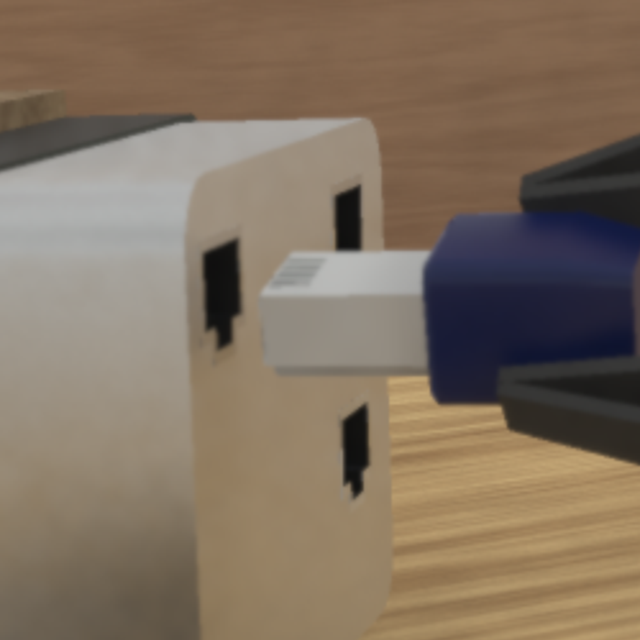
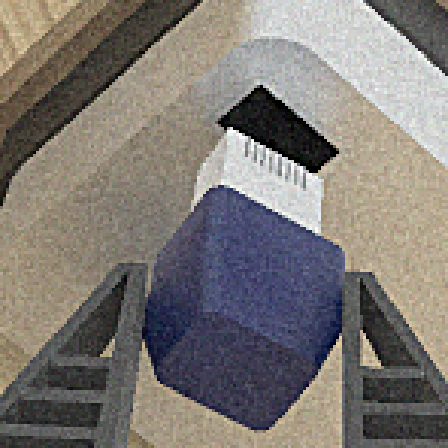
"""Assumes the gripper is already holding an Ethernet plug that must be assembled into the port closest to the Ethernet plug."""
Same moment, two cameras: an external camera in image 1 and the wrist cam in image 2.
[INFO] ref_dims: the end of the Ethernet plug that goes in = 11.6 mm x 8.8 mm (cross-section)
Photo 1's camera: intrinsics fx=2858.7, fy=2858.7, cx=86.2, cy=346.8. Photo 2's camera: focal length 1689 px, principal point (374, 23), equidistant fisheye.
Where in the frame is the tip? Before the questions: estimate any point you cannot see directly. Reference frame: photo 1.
(276, 308)

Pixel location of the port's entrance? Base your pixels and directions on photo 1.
(221, 284)

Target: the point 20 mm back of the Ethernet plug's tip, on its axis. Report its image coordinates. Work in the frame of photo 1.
(498, 307)

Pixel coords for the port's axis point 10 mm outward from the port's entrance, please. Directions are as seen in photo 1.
(330, 283)

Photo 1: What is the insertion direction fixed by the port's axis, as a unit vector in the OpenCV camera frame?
[-0.95, 0.00, 0.32]

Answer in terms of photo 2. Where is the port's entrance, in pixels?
(278, 137)

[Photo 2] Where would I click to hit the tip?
(260, 173)

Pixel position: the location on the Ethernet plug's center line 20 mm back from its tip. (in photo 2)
(246, 288)

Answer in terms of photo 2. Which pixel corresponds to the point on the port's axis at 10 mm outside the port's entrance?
(272, 189)

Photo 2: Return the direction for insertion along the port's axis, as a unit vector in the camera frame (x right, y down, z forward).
[0.01, -0.48, 0.88]

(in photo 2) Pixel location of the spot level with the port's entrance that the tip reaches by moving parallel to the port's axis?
(263, 148)

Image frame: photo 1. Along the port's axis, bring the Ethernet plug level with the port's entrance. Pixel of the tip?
(222, 308)

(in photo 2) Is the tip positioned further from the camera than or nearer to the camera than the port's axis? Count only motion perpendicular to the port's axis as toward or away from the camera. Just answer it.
Further

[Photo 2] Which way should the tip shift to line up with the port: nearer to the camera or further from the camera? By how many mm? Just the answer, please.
2 mm nearer

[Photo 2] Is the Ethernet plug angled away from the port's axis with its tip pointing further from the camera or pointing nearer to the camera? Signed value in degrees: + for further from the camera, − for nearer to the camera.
0

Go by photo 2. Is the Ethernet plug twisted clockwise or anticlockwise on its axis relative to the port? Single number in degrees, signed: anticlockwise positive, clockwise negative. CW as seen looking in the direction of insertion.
+12

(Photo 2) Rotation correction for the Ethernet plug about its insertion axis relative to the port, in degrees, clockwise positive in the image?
+12

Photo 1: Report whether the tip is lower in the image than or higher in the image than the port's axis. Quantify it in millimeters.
2 mm lower

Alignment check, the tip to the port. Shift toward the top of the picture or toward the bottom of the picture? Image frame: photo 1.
Up
